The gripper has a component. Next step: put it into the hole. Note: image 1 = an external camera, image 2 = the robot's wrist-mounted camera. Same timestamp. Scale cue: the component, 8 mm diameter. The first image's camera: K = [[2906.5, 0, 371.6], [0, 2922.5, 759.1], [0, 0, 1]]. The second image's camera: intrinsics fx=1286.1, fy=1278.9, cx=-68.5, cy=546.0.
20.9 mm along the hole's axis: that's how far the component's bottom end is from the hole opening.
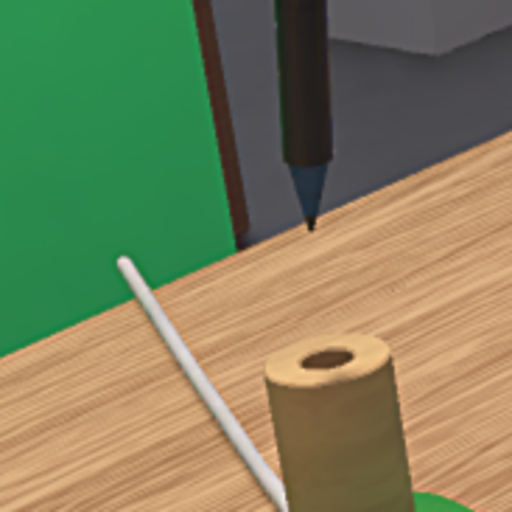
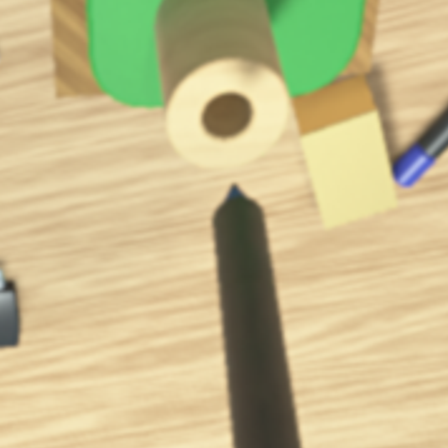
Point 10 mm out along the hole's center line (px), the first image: (316, 299)
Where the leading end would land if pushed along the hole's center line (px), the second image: (221, 117)
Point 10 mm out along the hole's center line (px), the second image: (233, 148)
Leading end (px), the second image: (233, 184)
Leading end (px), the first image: (311, 231)
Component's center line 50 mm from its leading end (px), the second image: (255, 352)

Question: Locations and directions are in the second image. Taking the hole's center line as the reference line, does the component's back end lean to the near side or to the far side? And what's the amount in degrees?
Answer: Near side, 8°

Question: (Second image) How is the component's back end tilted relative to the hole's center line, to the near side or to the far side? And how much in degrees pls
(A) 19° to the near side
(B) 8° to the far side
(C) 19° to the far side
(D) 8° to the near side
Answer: D
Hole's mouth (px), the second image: (227, 116)

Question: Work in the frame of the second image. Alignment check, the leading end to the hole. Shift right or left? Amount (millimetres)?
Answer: Right, 1.0 mm

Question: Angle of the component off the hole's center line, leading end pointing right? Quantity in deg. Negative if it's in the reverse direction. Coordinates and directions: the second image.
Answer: 1

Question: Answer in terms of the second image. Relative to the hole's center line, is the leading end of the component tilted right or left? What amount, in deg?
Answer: Right, 1°
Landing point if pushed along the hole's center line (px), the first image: (332, 356)
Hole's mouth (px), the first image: (326, 358)
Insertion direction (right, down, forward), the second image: [0.06, -0.74, 0.67]

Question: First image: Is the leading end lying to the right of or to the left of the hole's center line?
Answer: Right

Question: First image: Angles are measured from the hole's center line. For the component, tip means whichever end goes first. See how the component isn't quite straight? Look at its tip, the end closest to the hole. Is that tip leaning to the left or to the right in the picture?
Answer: Left

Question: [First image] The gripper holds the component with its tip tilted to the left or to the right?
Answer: The tip is tilted to the left.
